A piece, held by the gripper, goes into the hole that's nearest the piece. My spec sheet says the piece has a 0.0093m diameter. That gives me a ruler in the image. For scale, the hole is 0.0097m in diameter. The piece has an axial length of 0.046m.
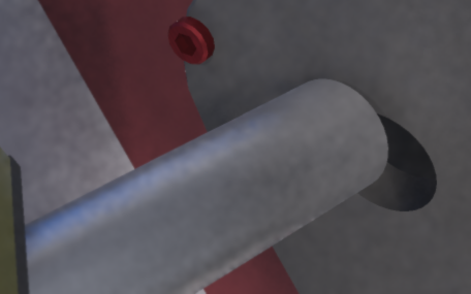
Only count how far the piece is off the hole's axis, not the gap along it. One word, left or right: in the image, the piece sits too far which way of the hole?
left
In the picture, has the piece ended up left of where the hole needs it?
Yes
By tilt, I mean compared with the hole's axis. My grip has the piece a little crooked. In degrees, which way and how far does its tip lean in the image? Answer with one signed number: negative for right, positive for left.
-10°
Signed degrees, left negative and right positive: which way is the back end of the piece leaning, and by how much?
-10°
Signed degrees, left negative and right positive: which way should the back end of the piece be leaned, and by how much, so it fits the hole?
+10°
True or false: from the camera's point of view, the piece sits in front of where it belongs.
True
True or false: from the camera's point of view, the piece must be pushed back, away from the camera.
True
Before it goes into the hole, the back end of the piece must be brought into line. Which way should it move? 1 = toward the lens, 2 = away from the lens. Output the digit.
2
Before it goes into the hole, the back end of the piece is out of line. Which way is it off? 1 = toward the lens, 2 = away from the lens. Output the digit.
1
